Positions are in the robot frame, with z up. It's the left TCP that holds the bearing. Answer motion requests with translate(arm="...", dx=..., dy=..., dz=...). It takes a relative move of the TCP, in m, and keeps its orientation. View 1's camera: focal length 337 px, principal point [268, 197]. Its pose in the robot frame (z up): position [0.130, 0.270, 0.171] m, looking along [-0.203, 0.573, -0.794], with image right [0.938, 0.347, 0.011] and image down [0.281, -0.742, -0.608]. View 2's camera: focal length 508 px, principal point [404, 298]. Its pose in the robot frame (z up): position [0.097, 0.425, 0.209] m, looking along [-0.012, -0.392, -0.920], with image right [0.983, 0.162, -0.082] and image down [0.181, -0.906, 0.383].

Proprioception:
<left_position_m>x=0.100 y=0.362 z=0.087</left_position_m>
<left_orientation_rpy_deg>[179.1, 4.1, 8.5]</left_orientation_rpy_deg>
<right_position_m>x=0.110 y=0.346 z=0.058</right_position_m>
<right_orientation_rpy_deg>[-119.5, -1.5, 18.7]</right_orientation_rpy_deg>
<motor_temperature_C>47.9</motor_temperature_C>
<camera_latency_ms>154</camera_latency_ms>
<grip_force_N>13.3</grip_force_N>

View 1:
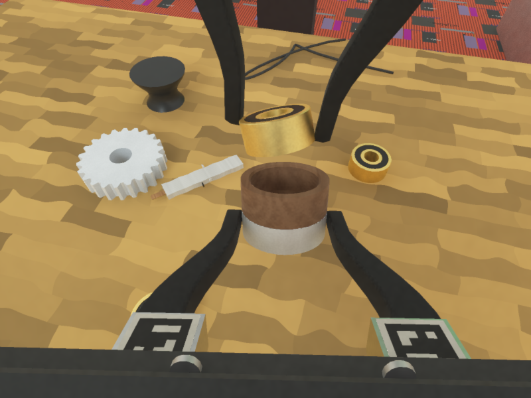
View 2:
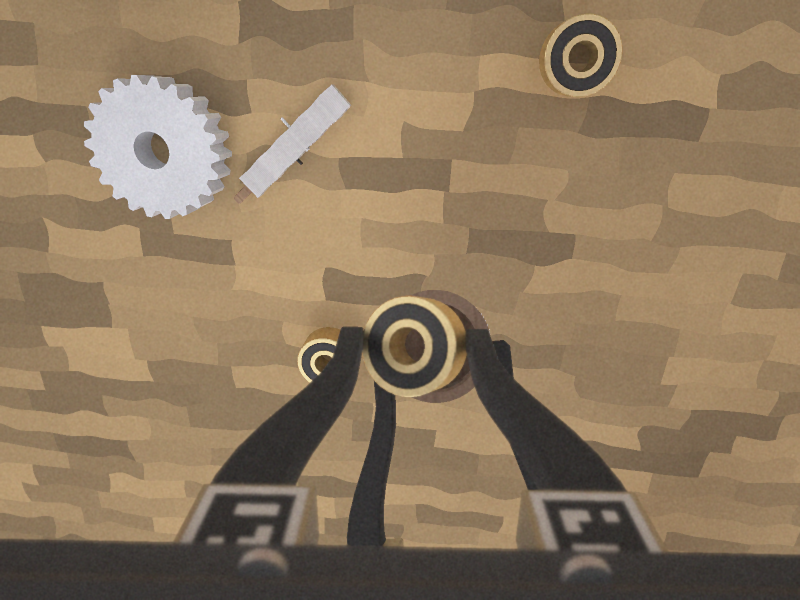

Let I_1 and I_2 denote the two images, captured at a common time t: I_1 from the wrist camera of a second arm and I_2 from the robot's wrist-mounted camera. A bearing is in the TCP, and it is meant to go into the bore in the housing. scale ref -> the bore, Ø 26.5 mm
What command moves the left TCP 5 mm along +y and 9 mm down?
translate(arm="left", dx=0.000, dy=0.005, dz=-0.009)
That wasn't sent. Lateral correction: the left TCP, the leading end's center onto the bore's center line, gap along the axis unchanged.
translate(arm="left", dx=0.002, dy=0.000, dz=0.001)
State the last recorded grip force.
13.3 N
